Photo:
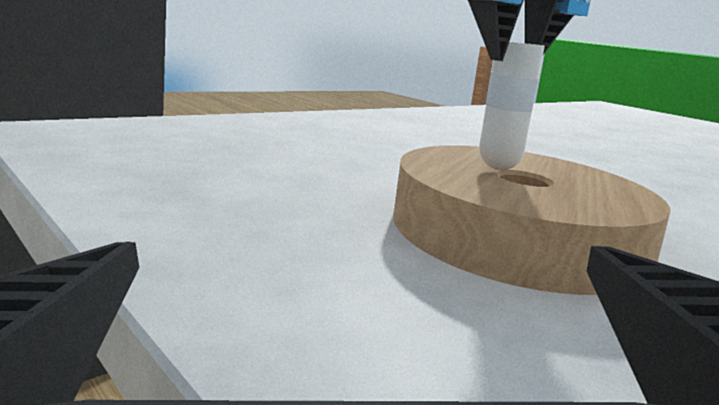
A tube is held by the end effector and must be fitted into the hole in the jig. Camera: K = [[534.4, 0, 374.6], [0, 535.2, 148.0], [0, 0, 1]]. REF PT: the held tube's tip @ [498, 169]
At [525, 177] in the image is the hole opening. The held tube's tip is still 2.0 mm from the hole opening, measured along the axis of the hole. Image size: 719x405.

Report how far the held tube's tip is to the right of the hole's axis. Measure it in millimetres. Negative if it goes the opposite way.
-13
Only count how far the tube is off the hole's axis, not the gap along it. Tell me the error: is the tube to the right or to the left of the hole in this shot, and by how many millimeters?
To the left, 13 millimeters
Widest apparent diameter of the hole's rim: 50 px
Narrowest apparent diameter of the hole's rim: 11 px
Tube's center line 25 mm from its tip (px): [506, 119]
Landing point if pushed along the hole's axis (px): [497, 172]
